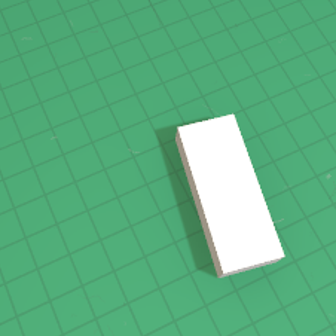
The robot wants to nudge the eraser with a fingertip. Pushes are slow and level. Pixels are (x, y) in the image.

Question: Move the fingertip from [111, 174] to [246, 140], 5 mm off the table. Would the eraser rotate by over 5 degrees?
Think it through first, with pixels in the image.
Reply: In the image, it goes mostly right.
The center of mass is at [226, 193].
The push's line passes above the center of mass.
Pushing right, above the center of mass, turns it clockwise.
Answer: Yes
